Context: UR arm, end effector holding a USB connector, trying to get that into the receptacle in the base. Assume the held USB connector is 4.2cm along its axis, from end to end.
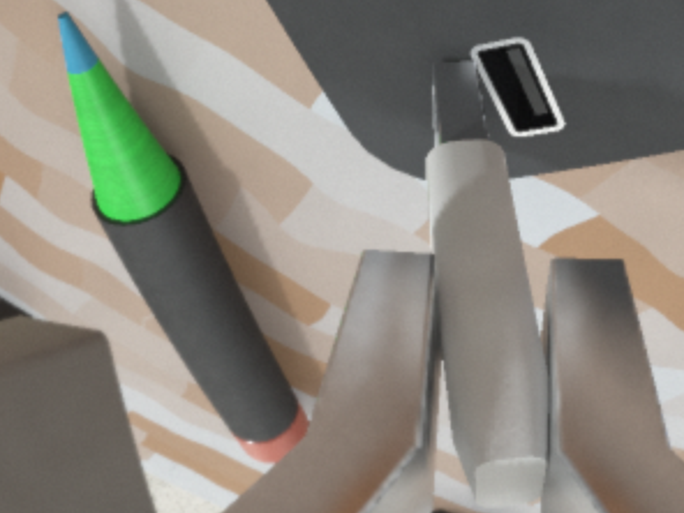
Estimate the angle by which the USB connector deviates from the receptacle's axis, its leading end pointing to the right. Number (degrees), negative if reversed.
-12
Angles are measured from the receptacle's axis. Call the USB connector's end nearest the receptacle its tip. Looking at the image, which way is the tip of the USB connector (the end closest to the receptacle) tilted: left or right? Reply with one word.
left
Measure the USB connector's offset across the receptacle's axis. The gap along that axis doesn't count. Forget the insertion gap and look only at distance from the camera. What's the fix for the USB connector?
Move it toward the camera.
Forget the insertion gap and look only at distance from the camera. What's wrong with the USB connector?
Too far from the camera.
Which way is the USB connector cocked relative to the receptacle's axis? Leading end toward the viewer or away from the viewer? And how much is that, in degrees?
5° away
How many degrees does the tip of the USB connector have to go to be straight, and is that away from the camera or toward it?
5°, toward the camera
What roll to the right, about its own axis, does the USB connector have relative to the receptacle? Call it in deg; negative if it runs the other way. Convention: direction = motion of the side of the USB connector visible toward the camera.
21
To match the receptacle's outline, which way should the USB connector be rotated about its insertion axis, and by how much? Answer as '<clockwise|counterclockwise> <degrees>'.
counterclockwise 21
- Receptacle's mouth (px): (519, 89)
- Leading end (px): (454, 104)
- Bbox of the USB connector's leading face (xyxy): [431, 59, 476, 146]
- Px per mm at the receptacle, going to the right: 9.7
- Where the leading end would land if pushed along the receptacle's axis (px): (455, 98)
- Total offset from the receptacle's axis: 7 mm
